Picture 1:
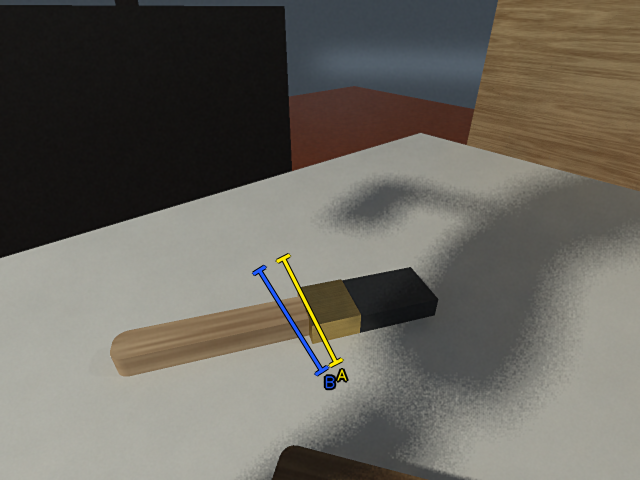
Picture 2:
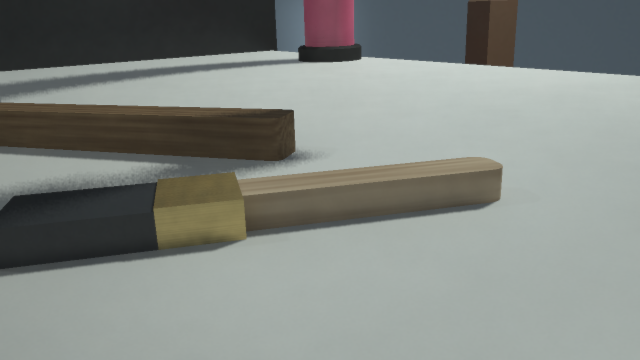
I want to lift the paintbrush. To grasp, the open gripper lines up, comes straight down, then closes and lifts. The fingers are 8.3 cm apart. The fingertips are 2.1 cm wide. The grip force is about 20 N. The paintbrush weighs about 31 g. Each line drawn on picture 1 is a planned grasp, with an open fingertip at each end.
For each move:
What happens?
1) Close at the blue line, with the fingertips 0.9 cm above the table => It's held firmly, and lifts cleanly.
